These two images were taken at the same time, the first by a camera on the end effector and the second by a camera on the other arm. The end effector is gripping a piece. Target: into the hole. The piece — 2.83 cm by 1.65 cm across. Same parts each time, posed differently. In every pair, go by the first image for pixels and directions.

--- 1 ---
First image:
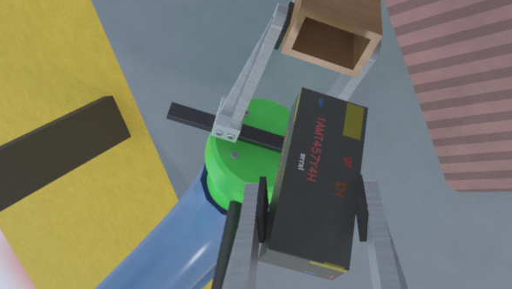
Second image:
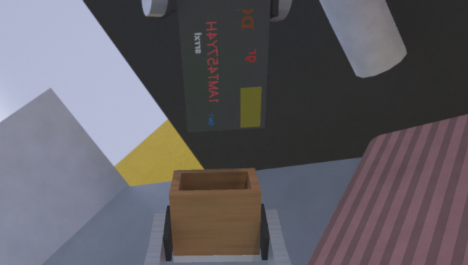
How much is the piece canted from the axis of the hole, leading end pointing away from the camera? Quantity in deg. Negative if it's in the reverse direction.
-11
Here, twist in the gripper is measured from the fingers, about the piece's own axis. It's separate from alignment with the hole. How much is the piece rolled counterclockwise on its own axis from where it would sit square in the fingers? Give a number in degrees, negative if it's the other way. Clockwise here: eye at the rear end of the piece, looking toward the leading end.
-18
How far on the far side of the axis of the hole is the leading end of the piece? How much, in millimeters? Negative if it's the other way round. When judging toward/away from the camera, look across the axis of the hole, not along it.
10
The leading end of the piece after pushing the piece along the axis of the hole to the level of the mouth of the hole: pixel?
[331, 62]

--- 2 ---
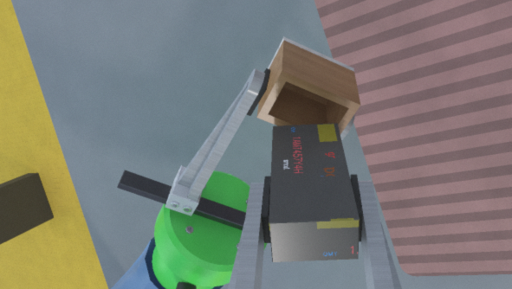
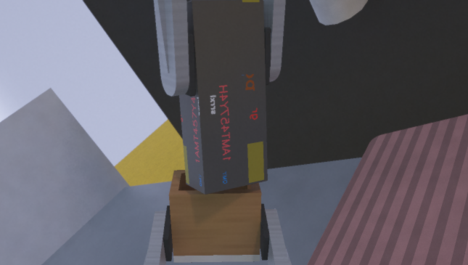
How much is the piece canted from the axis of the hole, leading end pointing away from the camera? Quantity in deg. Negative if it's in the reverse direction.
8
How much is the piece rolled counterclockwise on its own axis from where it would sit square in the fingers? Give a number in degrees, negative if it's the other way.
0
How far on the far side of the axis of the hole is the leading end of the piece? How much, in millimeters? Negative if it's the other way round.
13
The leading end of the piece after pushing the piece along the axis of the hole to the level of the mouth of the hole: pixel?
[305, 135]
